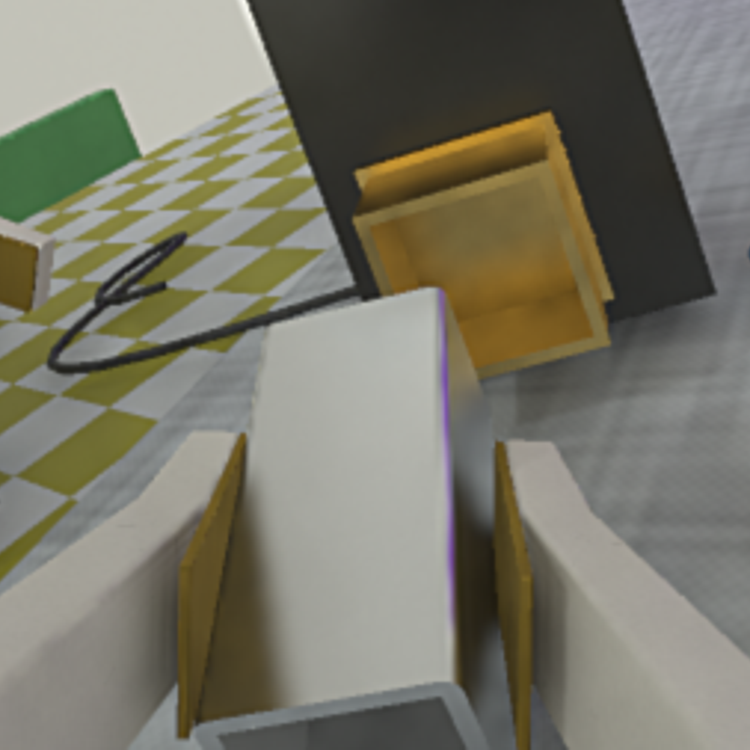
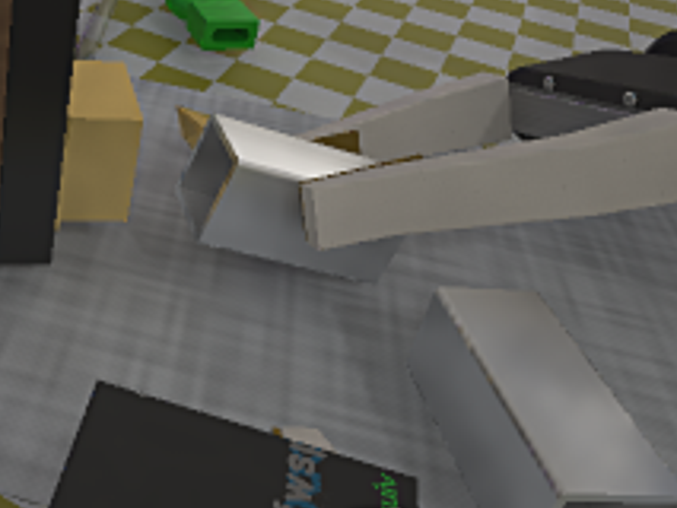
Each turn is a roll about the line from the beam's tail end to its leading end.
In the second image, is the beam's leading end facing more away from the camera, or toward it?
toward
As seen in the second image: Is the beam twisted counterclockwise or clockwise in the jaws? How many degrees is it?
18° clockwise
